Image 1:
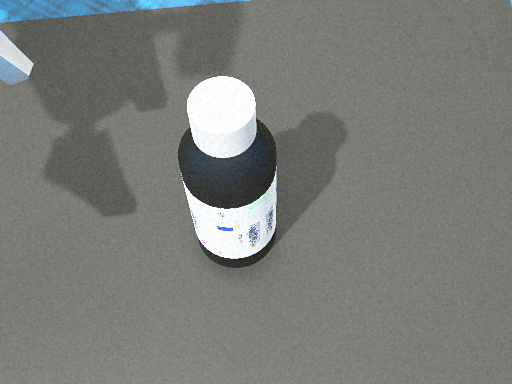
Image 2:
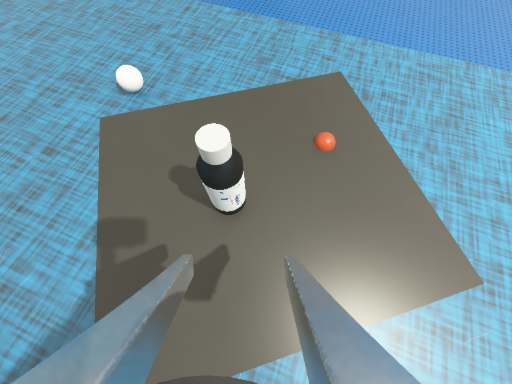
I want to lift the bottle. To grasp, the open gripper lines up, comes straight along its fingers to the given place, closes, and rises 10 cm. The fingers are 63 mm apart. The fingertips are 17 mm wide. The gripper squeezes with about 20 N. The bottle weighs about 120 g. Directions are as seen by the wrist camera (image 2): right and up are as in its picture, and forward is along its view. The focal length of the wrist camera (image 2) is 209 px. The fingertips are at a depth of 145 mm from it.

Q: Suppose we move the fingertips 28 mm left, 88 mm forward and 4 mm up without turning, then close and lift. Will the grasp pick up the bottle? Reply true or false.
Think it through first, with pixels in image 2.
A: Open fingertips: (191, 233) and (248, 233)
Their height above the table: 33 mm
Way in: clear.
Between the pads: nothing. They close 32 mm to the side of it.
Answer: false

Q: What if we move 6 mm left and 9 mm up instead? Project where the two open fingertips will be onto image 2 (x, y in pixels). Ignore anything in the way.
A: (183, 252) and (275, 252)

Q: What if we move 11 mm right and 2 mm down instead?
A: (209, 267) and (300, 267)
